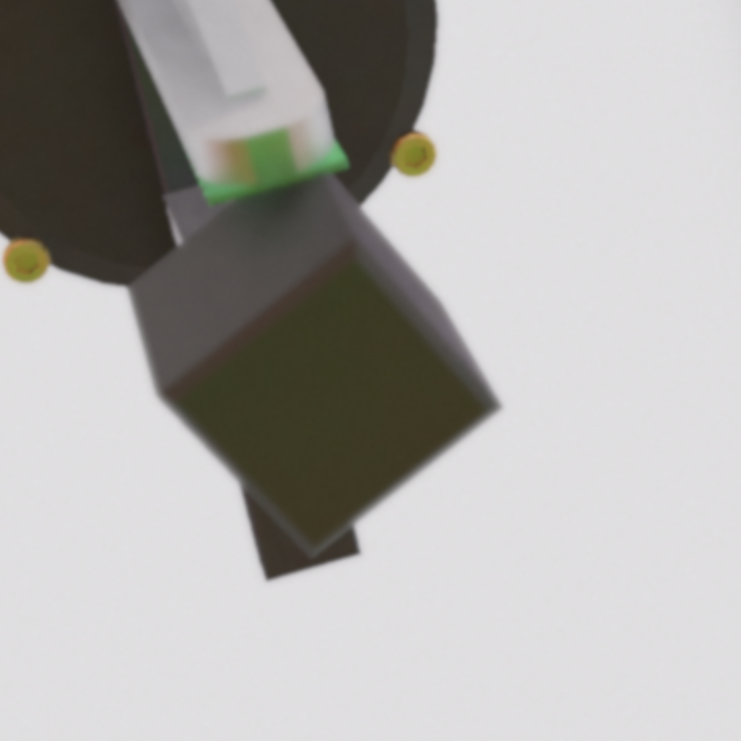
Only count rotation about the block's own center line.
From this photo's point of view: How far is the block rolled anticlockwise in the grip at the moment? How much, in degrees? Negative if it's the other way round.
25.8

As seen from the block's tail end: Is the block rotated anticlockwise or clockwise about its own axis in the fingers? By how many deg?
25.8 deg clockwise
